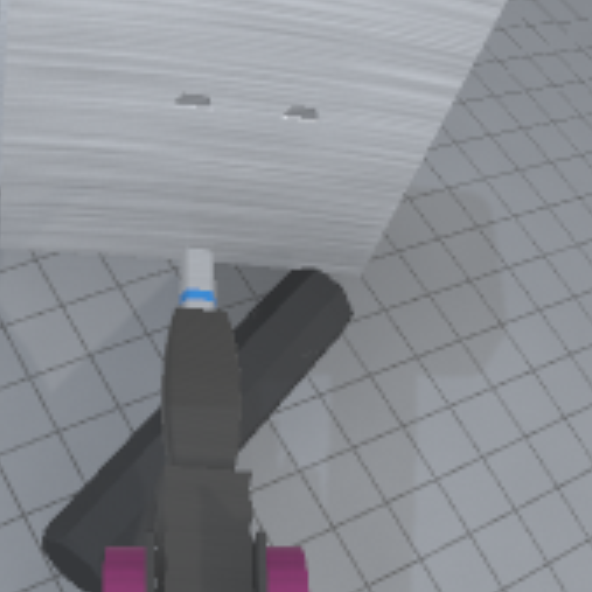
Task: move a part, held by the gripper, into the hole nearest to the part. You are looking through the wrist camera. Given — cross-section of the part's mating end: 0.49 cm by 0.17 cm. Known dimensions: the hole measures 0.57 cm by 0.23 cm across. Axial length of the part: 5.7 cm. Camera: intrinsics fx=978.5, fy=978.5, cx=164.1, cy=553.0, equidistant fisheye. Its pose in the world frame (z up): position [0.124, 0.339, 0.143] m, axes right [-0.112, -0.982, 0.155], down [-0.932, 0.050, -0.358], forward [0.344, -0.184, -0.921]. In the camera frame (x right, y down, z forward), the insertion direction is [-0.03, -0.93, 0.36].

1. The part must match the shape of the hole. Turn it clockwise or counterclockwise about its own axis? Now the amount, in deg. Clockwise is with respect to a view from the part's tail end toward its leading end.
Unclear from this view: probably between 11 degrees clockwise and 25 degrees counterclockwise. I'd look again from closer, or from another side.
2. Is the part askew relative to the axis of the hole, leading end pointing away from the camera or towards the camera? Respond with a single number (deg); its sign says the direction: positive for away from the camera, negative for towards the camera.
-1
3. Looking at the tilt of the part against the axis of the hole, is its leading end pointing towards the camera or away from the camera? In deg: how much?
1 degree towards
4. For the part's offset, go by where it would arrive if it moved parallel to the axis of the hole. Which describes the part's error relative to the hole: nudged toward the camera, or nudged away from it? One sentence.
It's nudged away from the camera.
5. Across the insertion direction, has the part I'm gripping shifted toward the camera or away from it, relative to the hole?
It has shifted away from the camera.
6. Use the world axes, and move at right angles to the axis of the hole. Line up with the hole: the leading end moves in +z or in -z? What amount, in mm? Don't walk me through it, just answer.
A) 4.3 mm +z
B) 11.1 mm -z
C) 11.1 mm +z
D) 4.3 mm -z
A
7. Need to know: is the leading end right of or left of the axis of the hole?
left
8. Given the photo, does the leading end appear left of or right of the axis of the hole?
left
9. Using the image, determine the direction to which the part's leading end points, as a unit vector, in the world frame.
[0.99, -0.11, 0.03]
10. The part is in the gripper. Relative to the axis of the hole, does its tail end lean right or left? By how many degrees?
2 degrees left
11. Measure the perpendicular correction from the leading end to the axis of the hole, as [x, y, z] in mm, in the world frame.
[0.0, 0.0, 4.3]
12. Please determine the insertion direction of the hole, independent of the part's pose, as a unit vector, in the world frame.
[1.00, -0.08, 0.00]
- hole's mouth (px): [193, 101]
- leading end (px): [197, 252]
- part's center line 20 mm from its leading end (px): [200, 376]
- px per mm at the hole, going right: 6.6
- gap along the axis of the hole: 26.6 mm
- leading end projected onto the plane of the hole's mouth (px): [189, 121]
